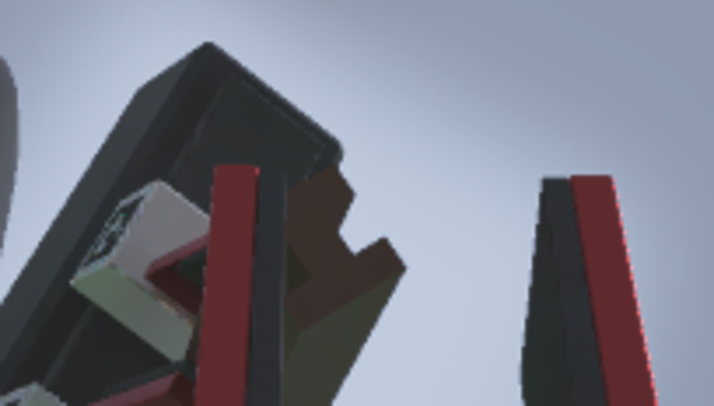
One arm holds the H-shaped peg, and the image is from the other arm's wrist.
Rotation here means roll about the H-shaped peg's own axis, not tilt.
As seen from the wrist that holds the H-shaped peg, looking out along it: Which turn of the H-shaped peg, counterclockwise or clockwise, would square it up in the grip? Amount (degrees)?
Clockwise, 30°
